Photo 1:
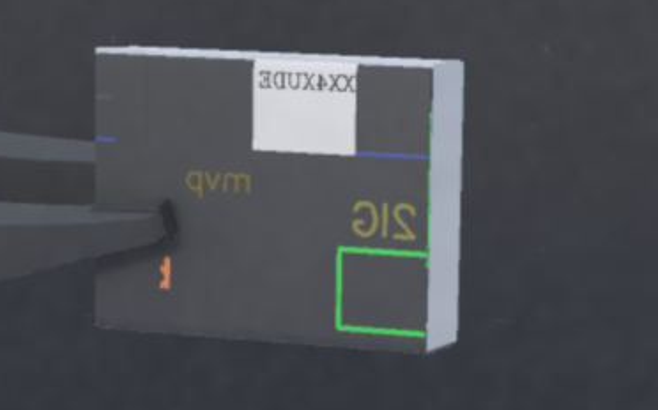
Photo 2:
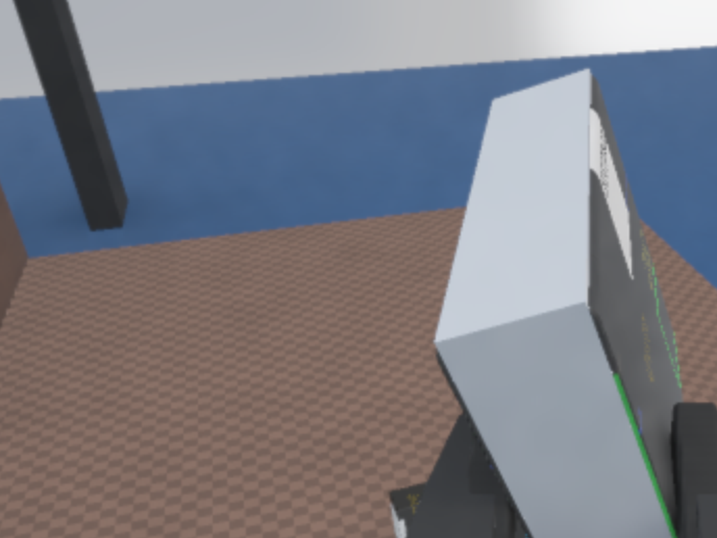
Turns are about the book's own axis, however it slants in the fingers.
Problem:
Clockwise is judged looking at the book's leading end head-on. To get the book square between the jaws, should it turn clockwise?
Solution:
No
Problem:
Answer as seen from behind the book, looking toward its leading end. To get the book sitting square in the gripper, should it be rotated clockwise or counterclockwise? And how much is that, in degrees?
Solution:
Clockwise, 17 deg
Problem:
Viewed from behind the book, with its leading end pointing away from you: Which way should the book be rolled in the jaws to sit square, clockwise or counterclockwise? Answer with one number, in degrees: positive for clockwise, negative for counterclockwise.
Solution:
17
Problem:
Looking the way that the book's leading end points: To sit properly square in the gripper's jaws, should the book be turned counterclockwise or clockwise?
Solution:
Clockwise
